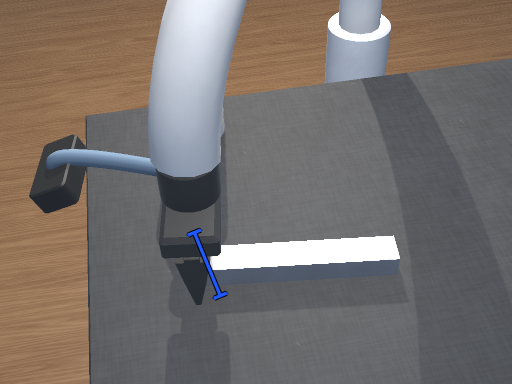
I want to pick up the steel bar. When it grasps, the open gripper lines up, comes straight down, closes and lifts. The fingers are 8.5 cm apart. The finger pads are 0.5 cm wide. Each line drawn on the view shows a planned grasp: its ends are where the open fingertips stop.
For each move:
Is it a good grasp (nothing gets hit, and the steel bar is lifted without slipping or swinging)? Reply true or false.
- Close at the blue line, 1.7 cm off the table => false
